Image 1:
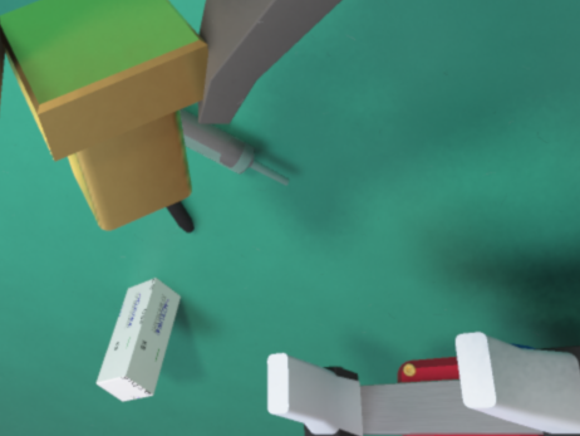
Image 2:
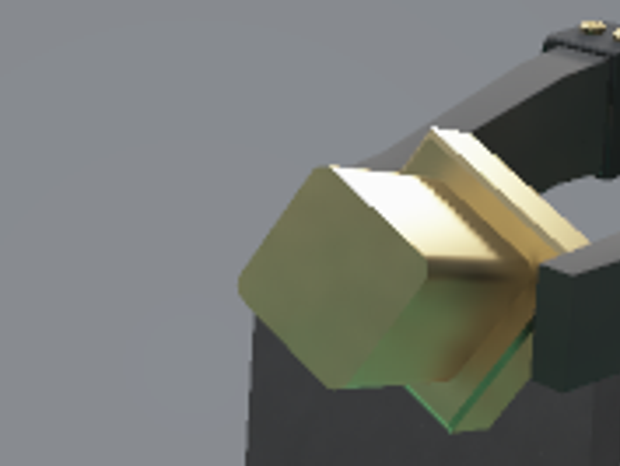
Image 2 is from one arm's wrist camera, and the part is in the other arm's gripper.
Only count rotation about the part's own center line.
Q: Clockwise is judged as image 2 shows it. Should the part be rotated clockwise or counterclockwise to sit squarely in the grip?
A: Counterclockwise
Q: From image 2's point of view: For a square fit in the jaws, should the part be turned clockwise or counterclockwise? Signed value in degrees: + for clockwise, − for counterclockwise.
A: -23
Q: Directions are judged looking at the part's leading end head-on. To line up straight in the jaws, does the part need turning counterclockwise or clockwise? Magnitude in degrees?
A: Counterclockwise, 23°
